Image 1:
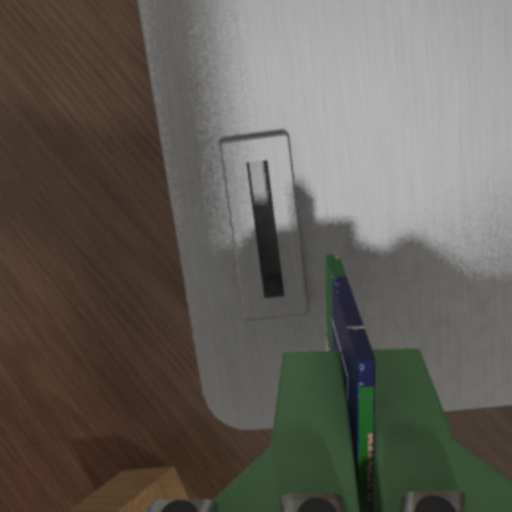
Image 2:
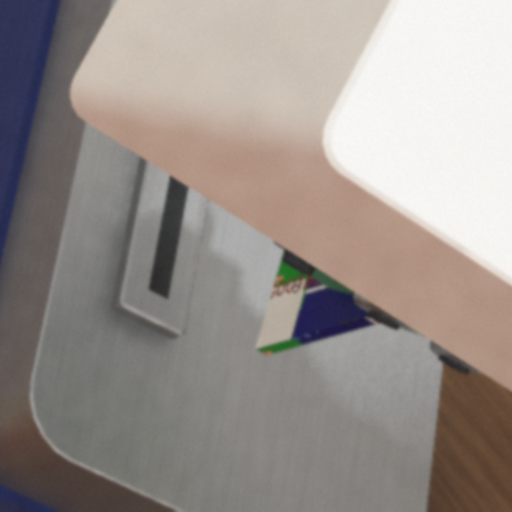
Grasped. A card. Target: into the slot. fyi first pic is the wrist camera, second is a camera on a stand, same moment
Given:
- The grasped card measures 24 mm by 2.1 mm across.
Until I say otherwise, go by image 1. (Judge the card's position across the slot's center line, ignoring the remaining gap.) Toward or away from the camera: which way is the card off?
Away from the camera
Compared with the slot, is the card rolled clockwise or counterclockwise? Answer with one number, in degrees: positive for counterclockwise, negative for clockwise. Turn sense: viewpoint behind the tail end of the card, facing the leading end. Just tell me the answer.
-5
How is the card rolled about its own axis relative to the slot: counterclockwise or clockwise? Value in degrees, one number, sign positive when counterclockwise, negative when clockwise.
-5
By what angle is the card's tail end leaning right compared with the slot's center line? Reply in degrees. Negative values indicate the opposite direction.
2
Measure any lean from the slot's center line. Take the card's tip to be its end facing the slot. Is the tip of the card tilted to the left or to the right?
The tip is tilted to the left.
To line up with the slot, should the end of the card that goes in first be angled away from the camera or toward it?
away
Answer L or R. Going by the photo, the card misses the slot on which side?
R
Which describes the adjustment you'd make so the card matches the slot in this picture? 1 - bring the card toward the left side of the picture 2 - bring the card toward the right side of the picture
1
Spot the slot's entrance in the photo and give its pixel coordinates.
[265, 231]
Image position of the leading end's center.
[332, 323]
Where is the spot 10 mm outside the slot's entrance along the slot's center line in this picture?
[266, 248]
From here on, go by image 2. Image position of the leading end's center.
[280, 279]
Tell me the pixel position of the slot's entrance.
[172, 219]
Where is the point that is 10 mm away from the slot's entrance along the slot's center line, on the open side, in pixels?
[212, 199]
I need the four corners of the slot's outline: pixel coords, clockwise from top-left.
[176, 141], [195, 151], [168, 300], [148, 289]
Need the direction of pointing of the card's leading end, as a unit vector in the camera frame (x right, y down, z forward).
[-0.60, 0.32, 0.73]
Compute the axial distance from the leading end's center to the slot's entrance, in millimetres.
17.2
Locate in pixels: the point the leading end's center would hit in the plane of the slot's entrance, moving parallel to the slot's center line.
[208, 311]
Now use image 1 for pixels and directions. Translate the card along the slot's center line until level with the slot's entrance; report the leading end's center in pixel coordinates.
[324, 285]
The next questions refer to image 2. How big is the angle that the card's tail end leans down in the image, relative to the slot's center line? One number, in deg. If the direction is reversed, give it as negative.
4
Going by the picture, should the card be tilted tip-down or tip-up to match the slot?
tip-down
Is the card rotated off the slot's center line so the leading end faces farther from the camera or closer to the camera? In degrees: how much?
2° farther
